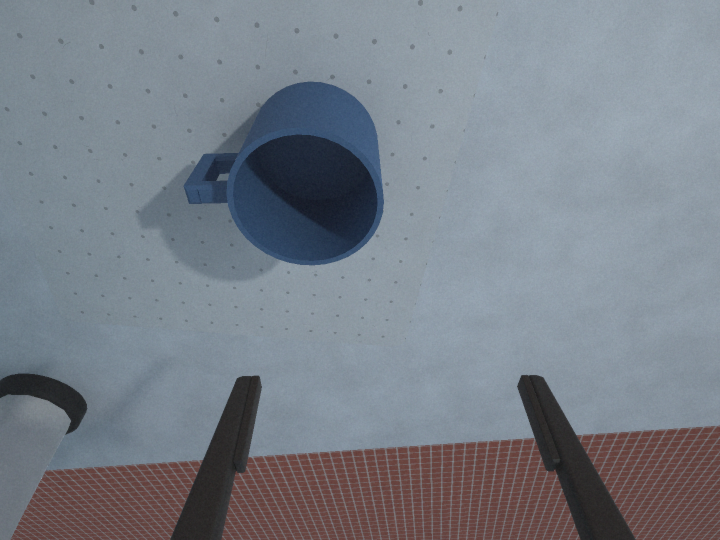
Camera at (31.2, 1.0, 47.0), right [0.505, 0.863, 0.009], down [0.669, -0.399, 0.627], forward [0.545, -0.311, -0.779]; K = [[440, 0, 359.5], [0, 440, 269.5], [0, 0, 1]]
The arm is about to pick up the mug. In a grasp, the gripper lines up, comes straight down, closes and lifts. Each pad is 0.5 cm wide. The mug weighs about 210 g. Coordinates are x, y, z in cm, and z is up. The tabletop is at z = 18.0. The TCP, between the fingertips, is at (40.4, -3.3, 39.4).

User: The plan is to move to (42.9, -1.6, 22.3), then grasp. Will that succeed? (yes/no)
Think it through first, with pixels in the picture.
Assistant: Open fingertips: (356, 159) and (476, 159)
Their height above the table: 4.3 cm
Way in: clear.
The fingers overlap it by 3.4 cm from their tips.
Width at the pads: 0.3 cm
Once gripped, the pads press on it head-on.
Weight: about 210 g
Center of mass: (303, 167), 4.7 cm horizontally from the middle of where it's gripped
The pads can hold that.
Answer: yes
